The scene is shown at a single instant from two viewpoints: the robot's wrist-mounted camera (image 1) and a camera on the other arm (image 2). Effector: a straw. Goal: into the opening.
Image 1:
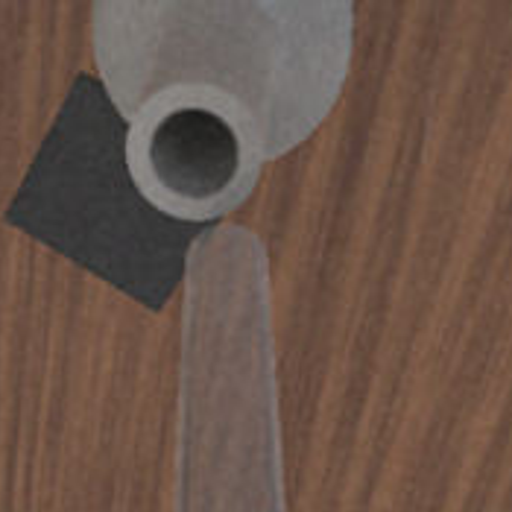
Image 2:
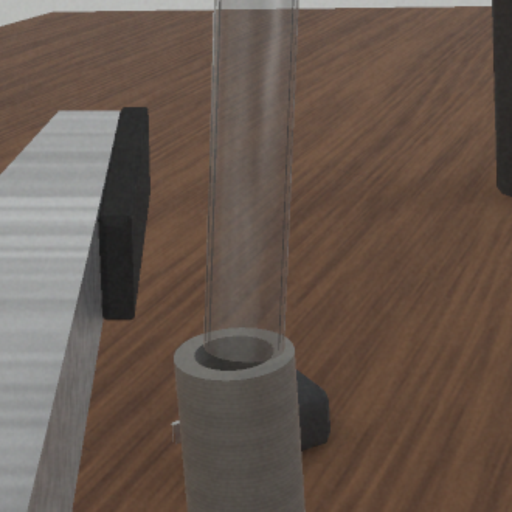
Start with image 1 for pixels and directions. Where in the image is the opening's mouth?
(194, 154)

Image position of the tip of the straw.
(226, 264)

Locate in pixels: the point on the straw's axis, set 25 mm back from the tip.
(227, 359)

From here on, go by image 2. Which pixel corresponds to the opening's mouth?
(234, 352)

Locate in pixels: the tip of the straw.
(243, 346)

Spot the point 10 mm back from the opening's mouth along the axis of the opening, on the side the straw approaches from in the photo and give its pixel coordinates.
(228, 284)

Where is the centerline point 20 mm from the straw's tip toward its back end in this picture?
(249, 191)

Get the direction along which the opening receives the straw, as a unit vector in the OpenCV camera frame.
[0.07, 0.98, 0.21]

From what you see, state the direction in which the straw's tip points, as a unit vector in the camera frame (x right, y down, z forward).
[-0.03, 0.99, 0.15]

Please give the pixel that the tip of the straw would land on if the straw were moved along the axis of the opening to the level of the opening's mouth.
(247, 391)

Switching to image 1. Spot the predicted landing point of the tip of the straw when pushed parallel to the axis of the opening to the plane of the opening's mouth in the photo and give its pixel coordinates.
(230, 240)

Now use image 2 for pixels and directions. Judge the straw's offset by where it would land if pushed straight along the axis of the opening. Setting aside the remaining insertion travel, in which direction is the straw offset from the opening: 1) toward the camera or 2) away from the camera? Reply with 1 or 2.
1

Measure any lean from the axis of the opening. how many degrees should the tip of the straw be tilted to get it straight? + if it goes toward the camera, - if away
-3.2°

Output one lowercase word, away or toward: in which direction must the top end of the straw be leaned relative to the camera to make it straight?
toward

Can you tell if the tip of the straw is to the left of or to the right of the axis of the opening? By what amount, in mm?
Right, 1.4 mm

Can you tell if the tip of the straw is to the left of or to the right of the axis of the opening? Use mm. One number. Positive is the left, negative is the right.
-1.4

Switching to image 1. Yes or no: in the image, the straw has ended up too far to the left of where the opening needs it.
No

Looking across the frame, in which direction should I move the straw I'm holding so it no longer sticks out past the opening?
To the left.
